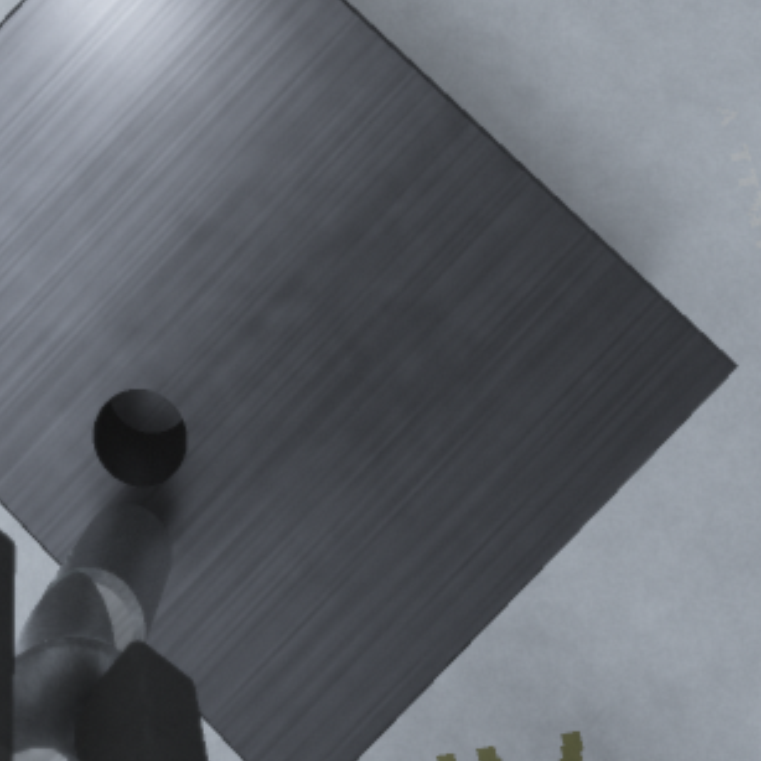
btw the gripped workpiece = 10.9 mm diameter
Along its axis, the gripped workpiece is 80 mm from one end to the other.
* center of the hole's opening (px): (140,437)
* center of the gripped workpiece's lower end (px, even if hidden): (128,551)
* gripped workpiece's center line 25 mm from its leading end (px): (102,603)
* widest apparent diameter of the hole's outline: 99 px
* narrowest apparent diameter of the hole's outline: 93 px
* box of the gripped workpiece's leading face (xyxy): [92, 511, 163, 590]
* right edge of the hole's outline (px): (186,449)
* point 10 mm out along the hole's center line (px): (134,466)
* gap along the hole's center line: 5.5 mm
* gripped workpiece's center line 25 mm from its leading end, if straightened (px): (109,651)
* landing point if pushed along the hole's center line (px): (131,532)
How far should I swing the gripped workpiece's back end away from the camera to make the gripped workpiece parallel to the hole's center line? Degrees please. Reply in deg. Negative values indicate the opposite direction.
10
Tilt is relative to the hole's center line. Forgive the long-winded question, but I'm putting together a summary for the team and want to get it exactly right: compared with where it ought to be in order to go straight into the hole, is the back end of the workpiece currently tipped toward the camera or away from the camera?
Toward
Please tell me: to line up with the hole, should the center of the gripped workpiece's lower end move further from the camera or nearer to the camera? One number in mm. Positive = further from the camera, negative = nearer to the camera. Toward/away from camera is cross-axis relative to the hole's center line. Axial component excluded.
-11.4
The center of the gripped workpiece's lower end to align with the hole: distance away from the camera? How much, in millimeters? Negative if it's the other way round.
-11.4
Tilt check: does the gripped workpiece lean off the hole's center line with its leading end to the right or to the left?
right
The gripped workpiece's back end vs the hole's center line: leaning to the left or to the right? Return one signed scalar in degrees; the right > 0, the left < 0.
-4
